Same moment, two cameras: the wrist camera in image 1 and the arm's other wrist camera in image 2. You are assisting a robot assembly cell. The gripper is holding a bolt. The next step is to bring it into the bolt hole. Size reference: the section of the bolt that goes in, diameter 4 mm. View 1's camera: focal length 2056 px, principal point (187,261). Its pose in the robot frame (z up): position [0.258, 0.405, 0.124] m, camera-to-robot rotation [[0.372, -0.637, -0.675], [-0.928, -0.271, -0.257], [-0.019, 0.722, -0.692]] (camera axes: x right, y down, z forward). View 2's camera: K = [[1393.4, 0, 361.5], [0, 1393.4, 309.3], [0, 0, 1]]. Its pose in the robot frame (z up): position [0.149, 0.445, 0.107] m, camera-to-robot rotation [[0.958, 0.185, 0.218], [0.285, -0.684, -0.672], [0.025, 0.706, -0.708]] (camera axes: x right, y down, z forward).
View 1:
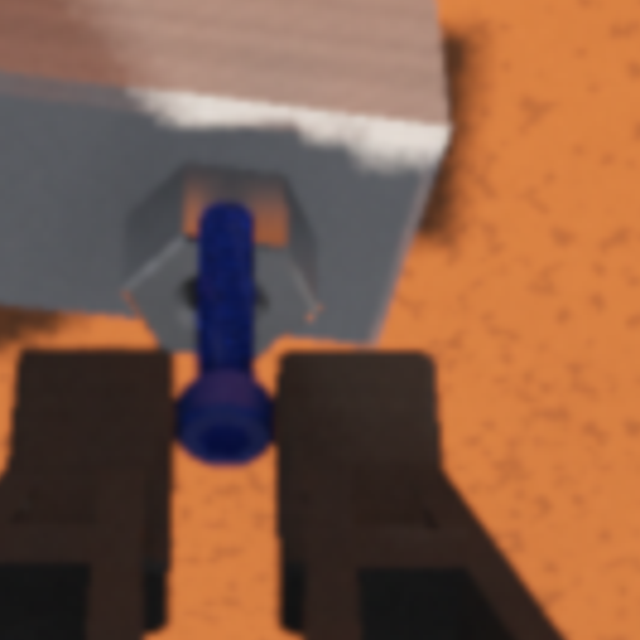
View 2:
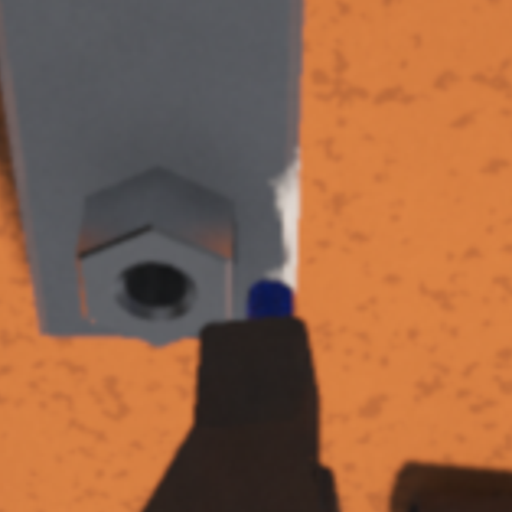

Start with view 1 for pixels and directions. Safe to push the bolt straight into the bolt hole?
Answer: No. Move the bolt 9.5 mm away from the camera. Then push it straight in.
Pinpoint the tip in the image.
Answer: (226,219)
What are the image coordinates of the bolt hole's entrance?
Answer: (220,303)
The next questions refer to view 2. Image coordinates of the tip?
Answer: (271,294)
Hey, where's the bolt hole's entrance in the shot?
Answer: (155,292)
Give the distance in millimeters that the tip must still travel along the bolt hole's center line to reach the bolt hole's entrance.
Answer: 1.1 mm
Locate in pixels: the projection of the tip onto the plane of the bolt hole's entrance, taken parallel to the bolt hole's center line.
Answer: (271,285)
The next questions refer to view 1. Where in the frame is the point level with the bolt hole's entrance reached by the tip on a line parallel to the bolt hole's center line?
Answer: (226,208)
